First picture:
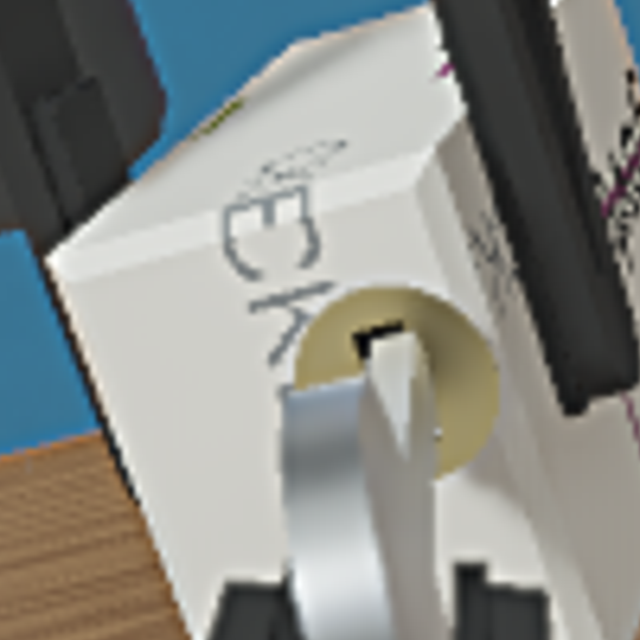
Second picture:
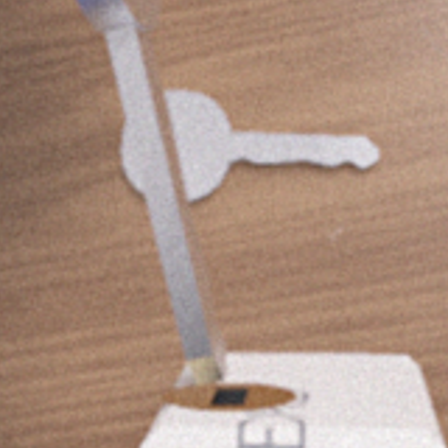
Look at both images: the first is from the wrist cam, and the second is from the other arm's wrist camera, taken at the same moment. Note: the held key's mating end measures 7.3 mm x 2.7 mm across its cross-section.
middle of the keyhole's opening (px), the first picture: (396, 385)
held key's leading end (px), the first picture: (408, 378)
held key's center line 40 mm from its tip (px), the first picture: (392, 608)
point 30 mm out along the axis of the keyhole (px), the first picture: (264, 575)
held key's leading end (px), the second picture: (213, 380)
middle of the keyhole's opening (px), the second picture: (230, 396)
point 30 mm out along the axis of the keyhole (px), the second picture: (227, 82)
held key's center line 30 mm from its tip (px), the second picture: (138, 69)
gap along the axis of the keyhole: 1.8 mm
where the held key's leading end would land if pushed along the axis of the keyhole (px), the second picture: (213, 398)
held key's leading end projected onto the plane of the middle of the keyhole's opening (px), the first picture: (415, 368)
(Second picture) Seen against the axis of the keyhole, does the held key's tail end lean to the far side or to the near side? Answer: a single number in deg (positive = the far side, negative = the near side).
1.4
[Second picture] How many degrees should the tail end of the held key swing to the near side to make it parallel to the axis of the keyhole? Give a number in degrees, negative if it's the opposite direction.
1.4
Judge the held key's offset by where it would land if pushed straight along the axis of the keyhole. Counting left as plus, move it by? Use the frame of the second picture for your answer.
-1.6 mm
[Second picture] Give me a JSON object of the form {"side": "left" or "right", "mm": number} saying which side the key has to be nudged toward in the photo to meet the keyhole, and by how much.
{"side": "right", "mm": 1.6}
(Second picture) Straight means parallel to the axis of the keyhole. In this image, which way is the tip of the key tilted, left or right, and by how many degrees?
Right, 12.6 degrees
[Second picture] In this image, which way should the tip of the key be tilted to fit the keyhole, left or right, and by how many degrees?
Left, 12.6 degrees
